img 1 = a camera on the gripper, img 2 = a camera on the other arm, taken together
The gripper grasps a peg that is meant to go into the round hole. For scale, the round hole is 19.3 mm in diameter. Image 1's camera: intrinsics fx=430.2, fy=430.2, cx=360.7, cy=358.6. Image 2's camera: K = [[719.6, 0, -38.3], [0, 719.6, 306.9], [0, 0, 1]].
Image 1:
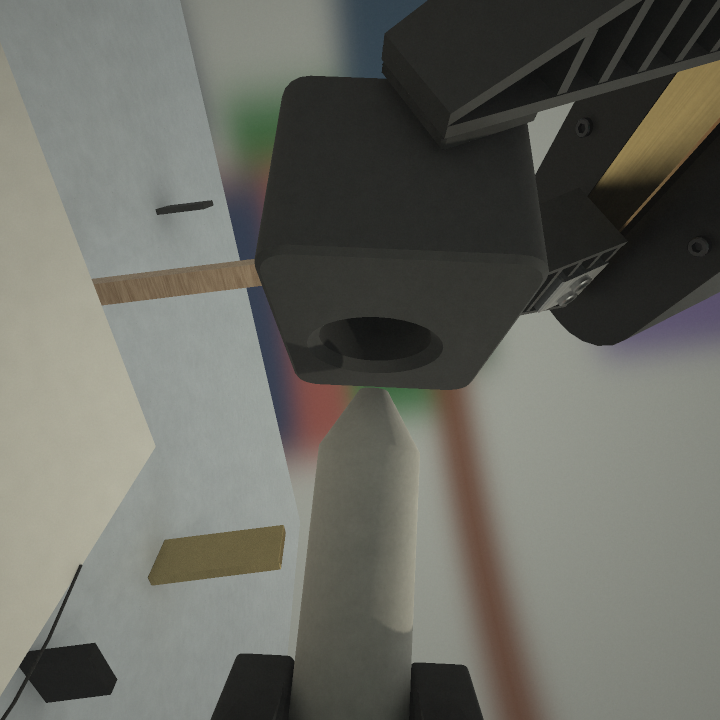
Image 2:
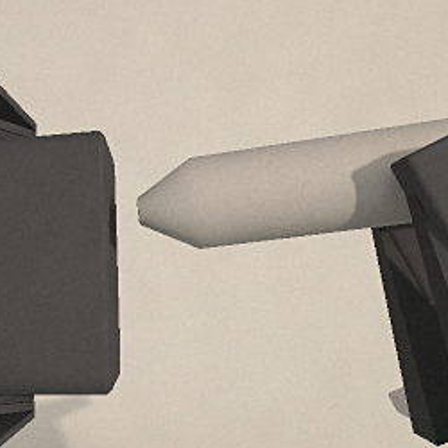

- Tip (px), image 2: [138, 211]
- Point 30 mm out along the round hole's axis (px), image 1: [367, 538]
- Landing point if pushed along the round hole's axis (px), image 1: [374, 365]
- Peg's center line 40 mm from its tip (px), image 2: [360, 180]
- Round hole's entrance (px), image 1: [374, 349]

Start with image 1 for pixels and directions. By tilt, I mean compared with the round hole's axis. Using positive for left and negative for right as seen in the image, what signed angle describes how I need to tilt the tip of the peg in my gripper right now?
2°

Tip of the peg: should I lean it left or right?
Left.
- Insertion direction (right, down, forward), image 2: [-0.96, 0.03, 0.27]

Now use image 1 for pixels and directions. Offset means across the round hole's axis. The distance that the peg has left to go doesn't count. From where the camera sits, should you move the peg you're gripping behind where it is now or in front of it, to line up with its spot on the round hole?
In front

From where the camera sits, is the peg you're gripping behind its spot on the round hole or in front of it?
Behind
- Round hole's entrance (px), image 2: [113, 250]

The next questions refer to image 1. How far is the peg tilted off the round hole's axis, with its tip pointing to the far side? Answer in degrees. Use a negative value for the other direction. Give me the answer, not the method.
-5

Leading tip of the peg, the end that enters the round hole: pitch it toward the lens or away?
Away
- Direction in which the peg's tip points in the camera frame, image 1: [0.08, -0.95, 0.31]
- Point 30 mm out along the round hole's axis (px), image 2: [275, 242]
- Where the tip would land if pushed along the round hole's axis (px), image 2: [111, 213]
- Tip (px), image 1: [373, 391]
